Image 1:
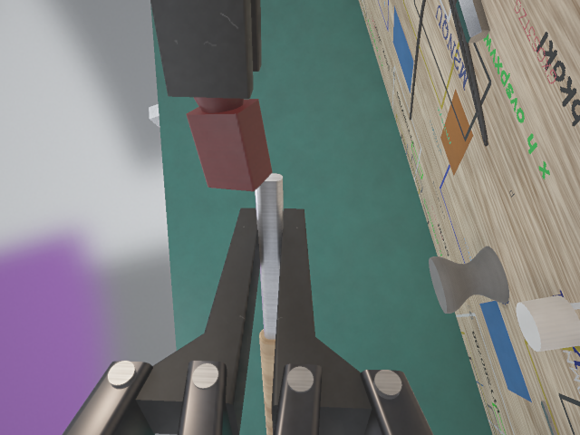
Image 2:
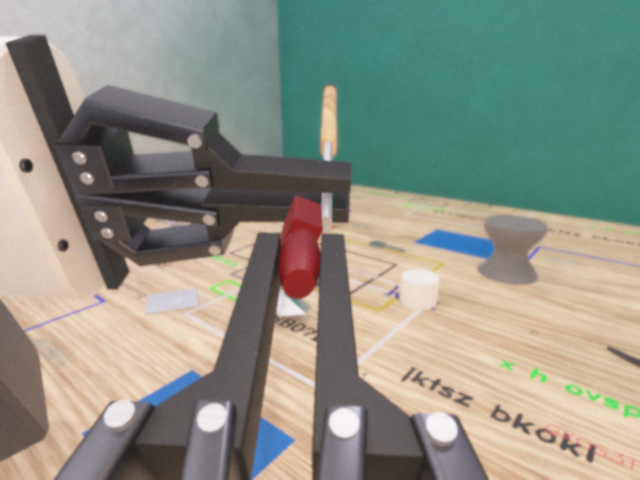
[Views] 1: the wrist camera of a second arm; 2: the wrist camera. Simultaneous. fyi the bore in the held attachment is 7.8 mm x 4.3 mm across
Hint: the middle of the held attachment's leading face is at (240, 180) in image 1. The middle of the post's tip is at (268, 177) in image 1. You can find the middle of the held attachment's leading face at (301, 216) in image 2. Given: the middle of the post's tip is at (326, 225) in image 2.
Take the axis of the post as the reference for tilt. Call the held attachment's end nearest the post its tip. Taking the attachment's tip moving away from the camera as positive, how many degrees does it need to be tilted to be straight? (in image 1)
4°

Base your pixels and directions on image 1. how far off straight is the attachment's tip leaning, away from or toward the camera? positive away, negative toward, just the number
-4°

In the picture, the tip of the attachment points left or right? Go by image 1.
right

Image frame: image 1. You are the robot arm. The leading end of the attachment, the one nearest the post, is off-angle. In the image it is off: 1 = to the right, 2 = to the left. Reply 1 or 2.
1

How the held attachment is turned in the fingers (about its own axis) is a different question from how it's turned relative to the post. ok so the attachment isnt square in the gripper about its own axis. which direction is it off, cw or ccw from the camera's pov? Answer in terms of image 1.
cw

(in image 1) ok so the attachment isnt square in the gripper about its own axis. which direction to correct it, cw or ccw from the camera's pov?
ccw

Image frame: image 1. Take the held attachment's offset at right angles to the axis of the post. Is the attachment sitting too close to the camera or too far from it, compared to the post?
Too close

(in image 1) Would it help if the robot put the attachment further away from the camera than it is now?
Yes

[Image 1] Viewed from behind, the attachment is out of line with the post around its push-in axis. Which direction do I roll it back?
Counterclockwise

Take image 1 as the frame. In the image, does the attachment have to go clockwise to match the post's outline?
No.
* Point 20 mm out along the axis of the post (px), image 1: (265, 97)
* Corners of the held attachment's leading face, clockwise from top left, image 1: (206, 188), (227, 169), (273, 172), (255, 192)
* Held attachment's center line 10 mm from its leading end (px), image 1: (230, 138)
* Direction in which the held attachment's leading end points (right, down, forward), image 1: [0.16, 0.83, 0.53]
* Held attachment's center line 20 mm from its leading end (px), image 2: (300, 246)
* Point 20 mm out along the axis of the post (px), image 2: (325, 263)
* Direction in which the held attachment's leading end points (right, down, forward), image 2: [0.00, -0.47, 0.88]
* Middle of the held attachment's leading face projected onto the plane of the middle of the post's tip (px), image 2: (302, 210)
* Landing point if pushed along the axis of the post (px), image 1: (241, 194)
